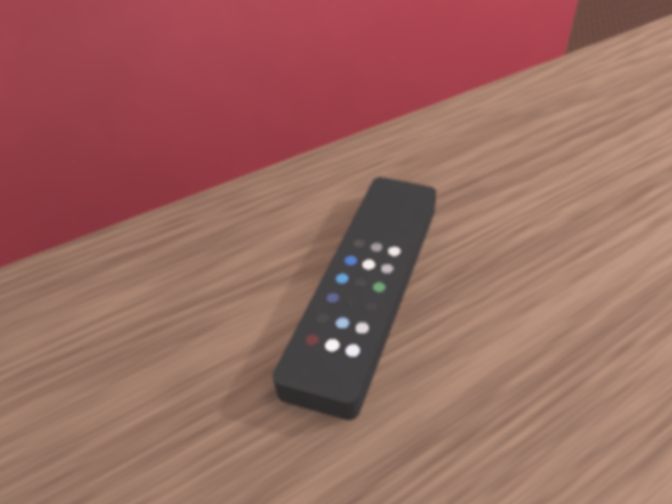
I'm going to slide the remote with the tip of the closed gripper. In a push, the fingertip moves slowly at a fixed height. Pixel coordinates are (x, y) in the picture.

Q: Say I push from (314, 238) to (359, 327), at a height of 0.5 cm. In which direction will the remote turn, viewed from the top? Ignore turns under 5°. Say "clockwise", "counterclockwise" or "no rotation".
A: counterclockwise
